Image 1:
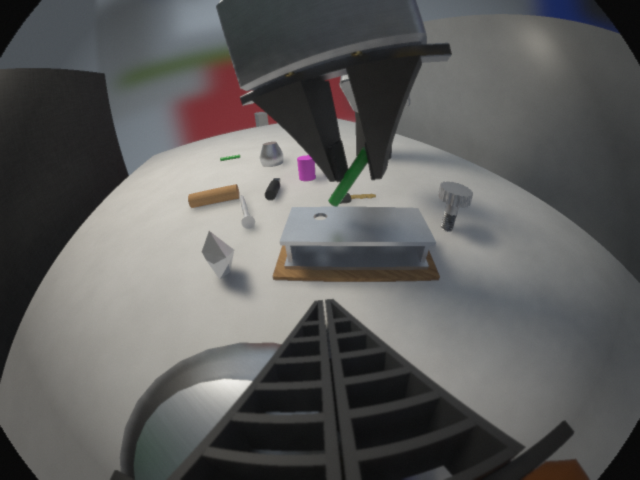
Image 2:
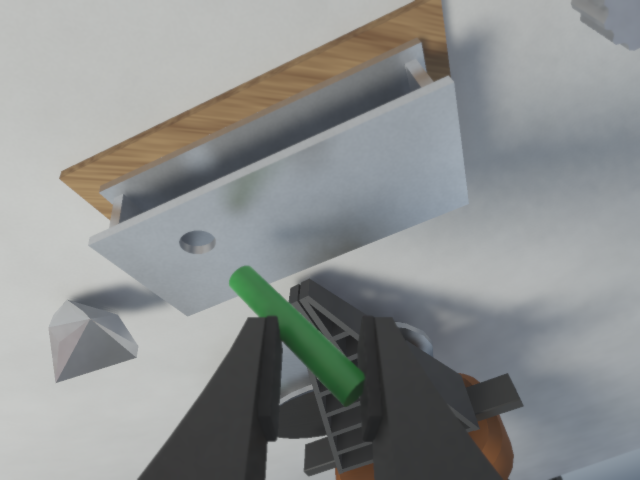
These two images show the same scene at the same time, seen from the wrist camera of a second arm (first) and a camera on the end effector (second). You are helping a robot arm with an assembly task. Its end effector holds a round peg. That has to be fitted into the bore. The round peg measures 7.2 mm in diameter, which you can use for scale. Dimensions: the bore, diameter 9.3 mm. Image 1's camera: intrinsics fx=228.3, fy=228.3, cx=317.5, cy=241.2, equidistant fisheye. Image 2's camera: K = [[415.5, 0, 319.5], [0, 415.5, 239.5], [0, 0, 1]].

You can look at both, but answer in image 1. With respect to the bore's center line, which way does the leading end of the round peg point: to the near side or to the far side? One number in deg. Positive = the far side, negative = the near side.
10

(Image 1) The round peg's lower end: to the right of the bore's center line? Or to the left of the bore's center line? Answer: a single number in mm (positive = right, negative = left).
8.7

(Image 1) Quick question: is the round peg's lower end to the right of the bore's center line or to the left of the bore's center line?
right

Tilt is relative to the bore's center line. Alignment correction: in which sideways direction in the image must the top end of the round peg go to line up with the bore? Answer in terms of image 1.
Left

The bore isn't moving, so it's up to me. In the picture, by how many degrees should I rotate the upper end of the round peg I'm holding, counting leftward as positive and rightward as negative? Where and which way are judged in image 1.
29°

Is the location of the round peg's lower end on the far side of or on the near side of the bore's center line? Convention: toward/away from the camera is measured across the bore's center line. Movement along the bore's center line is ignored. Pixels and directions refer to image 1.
near side
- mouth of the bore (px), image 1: (320, 216)
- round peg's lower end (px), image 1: (333, 202)
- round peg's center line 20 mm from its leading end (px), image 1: (349, 178)
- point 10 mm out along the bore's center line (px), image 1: (319, 203)
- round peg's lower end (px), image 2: (241, 277)
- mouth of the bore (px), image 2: (197, 242)
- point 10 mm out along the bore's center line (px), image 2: (198, 272)
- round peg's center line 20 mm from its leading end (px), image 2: (292, 328)
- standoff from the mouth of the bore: 12.7 mm
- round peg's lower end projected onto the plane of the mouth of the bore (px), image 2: (237, 239)
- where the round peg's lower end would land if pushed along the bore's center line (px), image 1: (333, 220)
